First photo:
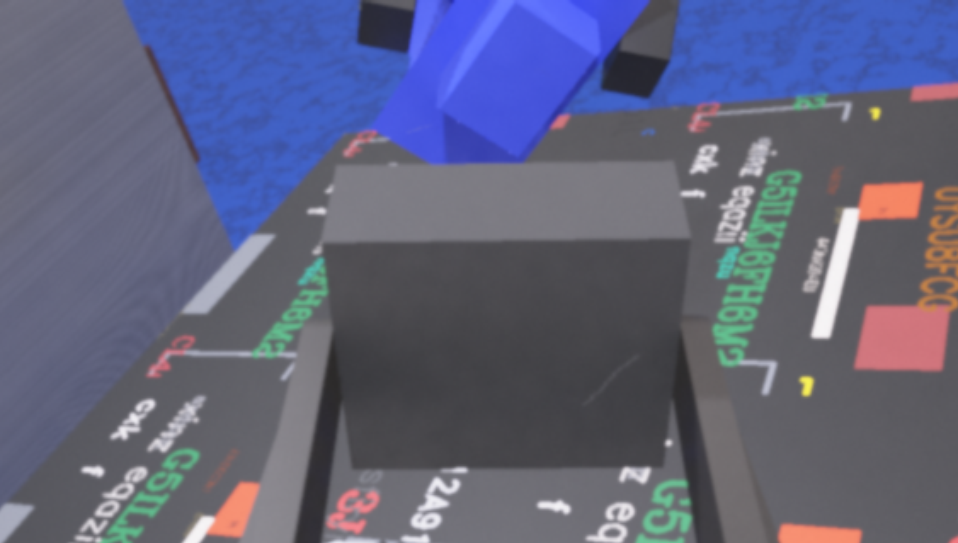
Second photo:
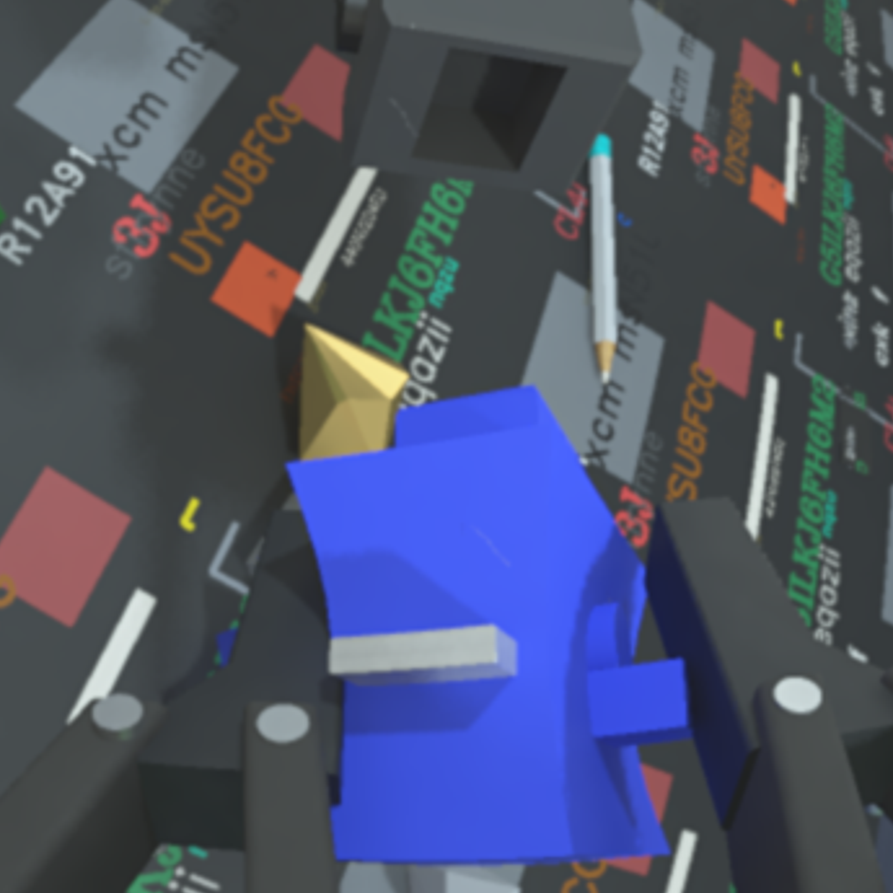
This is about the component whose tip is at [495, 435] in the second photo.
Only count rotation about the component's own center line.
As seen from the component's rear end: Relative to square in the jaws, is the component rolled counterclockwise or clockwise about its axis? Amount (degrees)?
counterclockwise, 23°

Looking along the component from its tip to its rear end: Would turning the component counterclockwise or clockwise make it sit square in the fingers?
counterclockwise

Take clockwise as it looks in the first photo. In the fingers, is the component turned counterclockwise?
no

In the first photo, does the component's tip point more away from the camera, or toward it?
toward
